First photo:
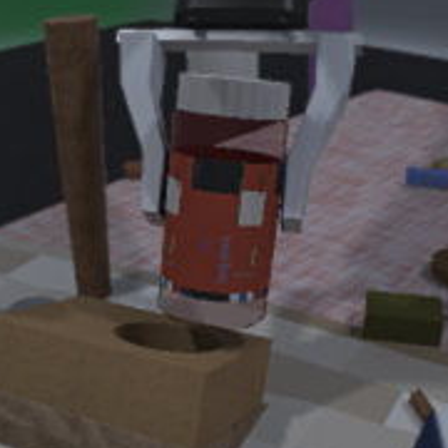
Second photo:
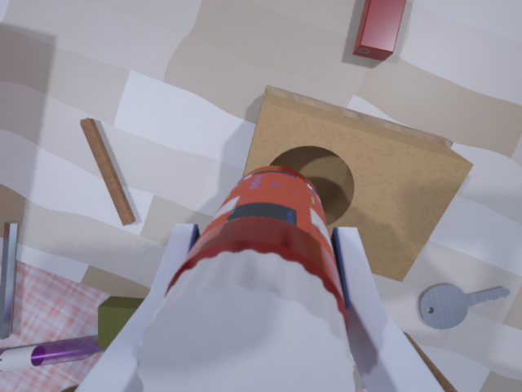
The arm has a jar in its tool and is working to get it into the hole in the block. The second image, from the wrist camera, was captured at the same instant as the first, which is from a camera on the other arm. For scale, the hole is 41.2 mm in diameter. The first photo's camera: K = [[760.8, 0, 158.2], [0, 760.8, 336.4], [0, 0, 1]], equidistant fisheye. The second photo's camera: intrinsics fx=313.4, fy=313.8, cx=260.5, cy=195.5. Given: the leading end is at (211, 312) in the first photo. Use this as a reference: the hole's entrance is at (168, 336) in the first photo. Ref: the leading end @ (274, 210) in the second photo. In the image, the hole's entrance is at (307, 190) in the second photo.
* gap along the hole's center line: 1.04 cm

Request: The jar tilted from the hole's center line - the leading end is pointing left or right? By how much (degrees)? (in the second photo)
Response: 0 degrees
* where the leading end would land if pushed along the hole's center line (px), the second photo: (276, 199)

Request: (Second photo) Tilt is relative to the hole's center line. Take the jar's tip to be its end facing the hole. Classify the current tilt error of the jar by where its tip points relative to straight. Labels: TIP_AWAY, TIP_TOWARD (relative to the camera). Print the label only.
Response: TIP_AWAY

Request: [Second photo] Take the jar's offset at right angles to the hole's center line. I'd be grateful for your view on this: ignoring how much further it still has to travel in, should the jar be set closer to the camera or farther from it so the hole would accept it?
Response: closer

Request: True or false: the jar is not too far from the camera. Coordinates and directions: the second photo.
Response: False
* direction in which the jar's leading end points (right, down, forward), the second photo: [0.11, -0.30, 0.95]
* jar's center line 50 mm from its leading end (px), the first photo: (225, 179)
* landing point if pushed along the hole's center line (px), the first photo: (207, 339)
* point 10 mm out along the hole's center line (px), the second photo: (307, 200)
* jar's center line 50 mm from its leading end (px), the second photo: (262, 271)
